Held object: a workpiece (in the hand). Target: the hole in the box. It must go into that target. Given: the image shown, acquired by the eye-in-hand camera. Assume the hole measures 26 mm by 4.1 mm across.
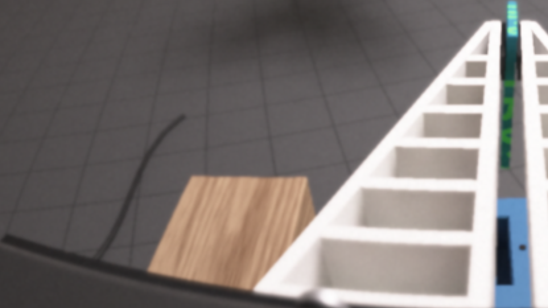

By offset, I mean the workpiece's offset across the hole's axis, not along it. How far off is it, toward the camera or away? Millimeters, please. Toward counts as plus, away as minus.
-5.7 mm
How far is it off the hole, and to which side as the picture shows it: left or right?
1.2 mm to the right
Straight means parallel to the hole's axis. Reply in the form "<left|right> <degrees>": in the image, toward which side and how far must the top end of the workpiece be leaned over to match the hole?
left 3
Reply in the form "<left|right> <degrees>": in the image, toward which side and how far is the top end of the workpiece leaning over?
right 3
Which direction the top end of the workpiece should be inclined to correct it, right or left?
It should be inclined to the left.
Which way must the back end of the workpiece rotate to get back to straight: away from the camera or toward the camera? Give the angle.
Toward the camera, 4°
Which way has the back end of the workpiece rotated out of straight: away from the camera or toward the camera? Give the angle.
Away from the camera, 4°
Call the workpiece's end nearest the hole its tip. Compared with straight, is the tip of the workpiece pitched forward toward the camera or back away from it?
The tip is pitched forward toward the camera.
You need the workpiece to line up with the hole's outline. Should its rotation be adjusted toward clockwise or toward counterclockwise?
It should be adjusted toward counterclockwise.
